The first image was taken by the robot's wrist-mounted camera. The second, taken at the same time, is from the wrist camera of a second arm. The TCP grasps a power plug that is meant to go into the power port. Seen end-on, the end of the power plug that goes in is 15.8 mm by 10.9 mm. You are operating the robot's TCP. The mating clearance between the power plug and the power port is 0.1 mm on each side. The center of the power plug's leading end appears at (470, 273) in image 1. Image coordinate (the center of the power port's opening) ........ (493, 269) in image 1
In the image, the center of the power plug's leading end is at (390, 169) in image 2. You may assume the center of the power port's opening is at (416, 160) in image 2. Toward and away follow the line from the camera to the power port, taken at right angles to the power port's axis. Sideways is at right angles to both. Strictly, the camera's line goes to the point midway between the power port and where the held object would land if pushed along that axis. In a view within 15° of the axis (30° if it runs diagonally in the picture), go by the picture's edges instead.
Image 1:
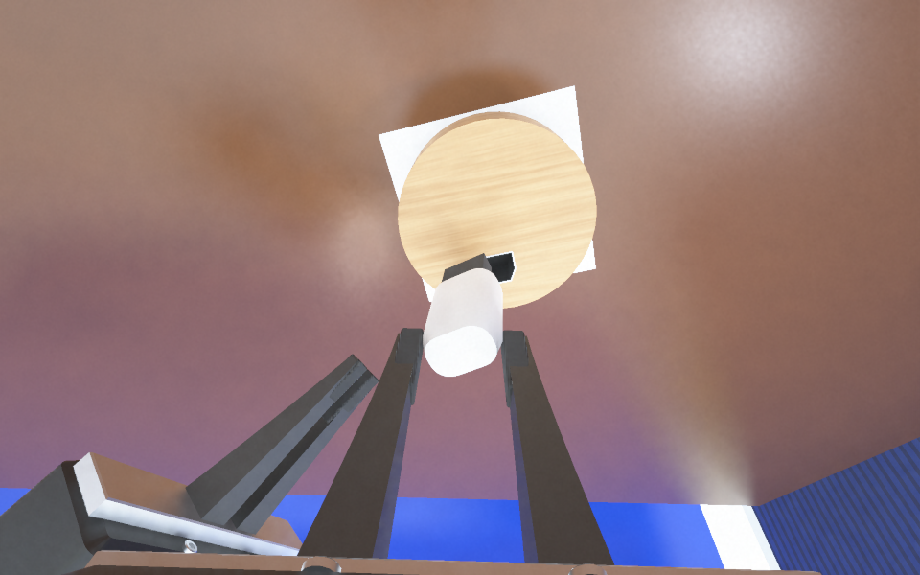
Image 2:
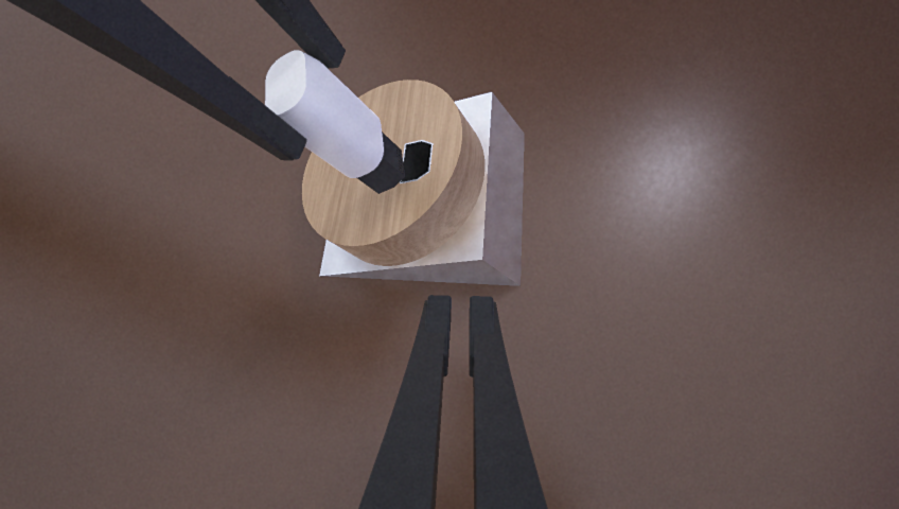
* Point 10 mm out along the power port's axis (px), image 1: (494, 281)
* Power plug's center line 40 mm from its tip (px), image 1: (462, 333)
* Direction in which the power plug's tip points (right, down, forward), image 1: [0.08, -0.46, 0.88]
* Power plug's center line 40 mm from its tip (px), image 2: (309, 102)
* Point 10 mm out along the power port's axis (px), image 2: (402, 145)
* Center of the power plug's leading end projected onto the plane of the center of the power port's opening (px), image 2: (403, 181)
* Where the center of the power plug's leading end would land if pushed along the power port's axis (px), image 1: (470, 263)
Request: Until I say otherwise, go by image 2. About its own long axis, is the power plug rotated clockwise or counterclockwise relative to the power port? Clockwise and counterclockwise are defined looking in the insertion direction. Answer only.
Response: Counterclockwise
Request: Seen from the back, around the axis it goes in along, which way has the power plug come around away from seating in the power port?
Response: Counterclockwise
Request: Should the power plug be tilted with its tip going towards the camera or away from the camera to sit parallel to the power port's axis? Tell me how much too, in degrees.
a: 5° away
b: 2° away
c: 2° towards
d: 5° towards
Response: c
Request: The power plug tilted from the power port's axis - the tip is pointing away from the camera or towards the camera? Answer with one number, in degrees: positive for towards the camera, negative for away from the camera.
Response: -2
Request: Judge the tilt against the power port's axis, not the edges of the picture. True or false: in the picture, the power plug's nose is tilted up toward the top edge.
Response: True
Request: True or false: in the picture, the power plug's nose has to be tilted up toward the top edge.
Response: False
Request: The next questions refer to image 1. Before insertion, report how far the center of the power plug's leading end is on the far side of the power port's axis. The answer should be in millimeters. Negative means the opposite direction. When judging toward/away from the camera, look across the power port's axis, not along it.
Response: -3
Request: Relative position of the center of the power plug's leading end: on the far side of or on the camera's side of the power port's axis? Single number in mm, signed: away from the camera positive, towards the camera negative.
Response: -3
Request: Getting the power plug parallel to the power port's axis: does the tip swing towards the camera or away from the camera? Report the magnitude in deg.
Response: 0°
